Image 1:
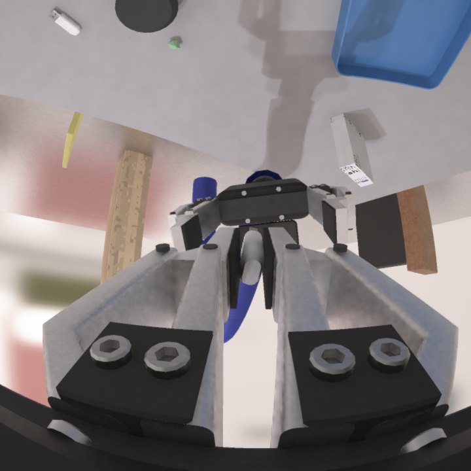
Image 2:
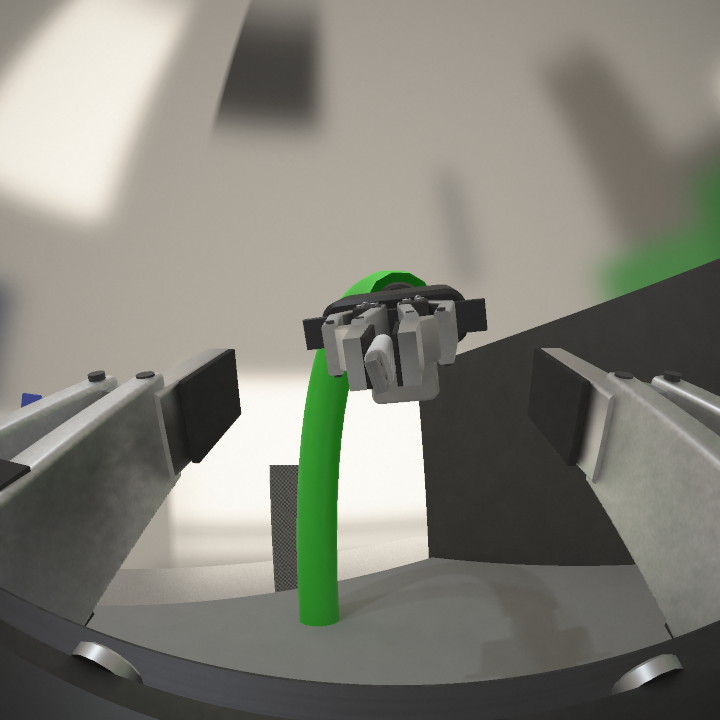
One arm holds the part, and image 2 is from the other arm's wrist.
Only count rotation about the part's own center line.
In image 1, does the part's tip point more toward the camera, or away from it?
Away

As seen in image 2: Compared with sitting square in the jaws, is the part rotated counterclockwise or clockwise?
Counterclockwise

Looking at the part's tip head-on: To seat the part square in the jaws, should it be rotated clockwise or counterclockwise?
Clockwise

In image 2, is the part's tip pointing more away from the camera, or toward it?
Toward

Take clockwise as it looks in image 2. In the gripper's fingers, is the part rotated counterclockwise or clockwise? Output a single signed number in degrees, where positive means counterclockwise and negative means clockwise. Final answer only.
12

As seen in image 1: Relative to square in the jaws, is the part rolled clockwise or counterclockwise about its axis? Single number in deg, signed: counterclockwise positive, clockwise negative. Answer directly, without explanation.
-12
